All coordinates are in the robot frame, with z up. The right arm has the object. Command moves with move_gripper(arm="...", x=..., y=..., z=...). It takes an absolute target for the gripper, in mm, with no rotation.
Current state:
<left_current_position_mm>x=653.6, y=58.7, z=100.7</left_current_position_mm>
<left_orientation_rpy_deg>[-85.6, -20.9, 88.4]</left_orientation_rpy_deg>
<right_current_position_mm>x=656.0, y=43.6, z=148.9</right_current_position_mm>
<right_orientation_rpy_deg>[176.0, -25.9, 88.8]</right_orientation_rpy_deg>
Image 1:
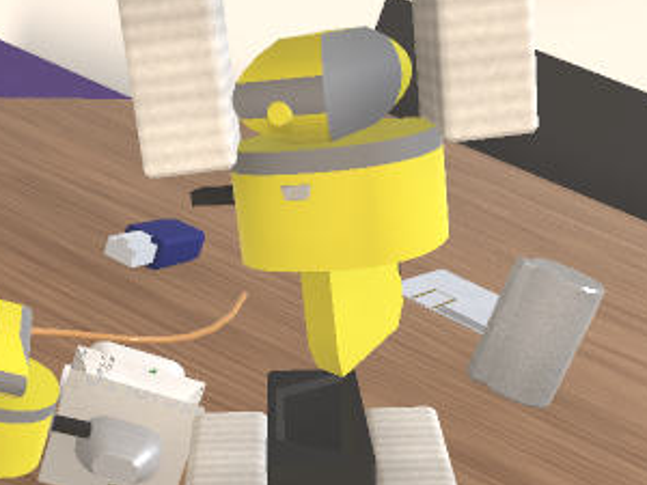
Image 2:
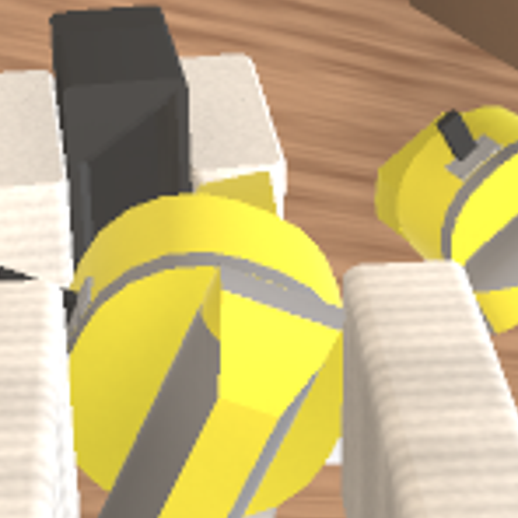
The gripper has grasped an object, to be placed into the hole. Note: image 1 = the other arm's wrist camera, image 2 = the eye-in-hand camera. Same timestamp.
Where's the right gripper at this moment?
x=656.0, y=43.6, z=148.9
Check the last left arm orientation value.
[-85.6, -20.9, 88.4]
